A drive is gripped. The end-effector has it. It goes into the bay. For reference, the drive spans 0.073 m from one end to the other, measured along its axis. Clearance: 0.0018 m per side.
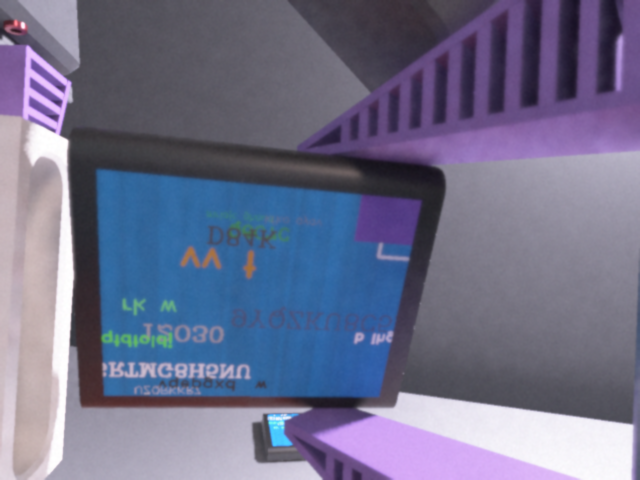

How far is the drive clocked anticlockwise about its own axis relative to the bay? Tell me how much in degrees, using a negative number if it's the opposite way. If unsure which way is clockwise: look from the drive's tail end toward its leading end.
19
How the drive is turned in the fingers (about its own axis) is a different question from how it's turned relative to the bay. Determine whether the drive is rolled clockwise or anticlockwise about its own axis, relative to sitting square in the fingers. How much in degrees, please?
anticlockwise, 19 degrees
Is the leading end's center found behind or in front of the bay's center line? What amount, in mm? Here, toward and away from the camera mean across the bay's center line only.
in front, 3.4 mm
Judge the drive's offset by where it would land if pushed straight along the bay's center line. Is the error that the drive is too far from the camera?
No
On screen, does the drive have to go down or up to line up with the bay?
Down
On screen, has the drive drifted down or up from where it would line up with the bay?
Up
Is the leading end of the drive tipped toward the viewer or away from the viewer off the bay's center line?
toward
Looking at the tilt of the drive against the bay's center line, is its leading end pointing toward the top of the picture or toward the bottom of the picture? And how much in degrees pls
up, 1 degree
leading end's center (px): (85,277)
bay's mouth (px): (44,312)
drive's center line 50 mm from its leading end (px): (318,290)
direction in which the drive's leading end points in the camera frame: [-0.98, -0.07, -0.18]
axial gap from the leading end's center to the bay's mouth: 8.5 mm
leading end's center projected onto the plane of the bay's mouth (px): (41,276)
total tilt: 2 degrees
